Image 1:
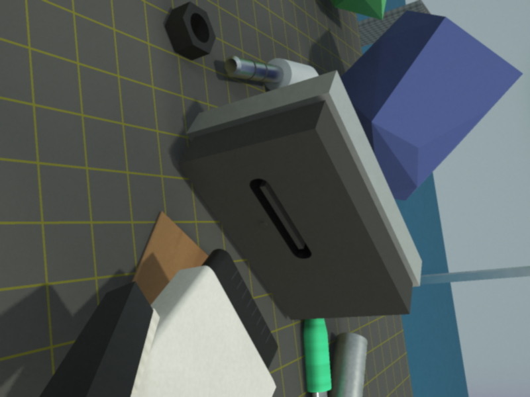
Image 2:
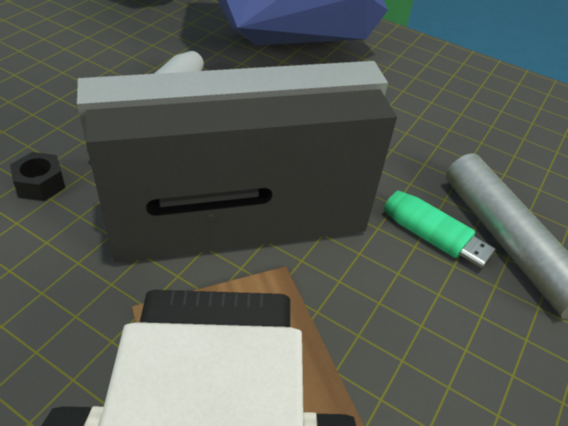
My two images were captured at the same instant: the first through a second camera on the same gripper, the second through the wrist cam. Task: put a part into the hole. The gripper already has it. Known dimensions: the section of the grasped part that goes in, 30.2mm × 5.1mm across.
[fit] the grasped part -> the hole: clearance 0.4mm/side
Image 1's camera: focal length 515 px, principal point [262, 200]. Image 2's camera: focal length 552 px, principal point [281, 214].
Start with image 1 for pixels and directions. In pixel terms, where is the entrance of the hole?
[281, 221]
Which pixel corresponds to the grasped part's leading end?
[246, 302]
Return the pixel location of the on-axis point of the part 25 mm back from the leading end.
[195, 386]
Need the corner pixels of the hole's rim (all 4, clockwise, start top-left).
[246, 181], [265, 177], [314, 257], [296, 259]
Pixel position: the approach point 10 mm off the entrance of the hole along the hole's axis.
[272, 249]
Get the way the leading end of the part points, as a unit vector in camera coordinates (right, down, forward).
[0.36, -0.49, 0.79]
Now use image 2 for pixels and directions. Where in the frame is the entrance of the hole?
[210, 201]
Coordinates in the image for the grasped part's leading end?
[218, 298]
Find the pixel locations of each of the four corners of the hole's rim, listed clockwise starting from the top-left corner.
[145, 200], [272, 186], [271, 203], [147, 217]
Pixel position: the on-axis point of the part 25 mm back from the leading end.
[205, 412]
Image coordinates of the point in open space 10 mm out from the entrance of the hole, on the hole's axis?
[216, 232]
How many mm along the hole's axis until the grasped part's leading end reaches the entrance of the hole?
28.3 mm
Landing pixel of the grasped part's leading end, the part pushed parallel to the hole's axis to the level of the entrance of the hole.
[201, 203]
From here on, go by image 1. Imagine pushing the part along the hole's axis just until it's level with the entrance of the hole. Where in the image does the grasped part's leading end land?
[277, 215]
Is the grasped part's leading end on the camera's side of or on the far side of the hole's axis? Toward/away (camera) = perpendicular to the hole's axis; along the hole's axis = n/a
camera's side
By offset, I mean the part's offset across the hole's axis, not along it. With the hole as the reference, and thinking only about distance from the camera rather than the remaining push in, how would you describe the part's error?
Closer to the camera than the target
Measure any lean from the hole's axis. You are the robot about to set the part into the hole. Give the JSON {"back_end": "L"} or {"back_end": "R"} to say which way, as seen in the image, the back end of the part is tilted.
{"back_end": "L"}
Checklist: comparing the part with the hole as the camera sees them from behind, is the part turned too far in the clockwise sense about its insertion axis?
No
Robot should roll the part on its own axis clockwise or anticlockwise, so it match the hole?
clockwise
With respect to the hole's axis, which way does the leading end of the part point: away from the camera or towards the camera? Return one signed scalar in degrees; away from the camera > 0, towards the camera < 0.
11
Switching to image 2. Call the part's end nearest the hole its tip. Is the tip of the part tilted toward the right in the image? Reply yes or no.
yes
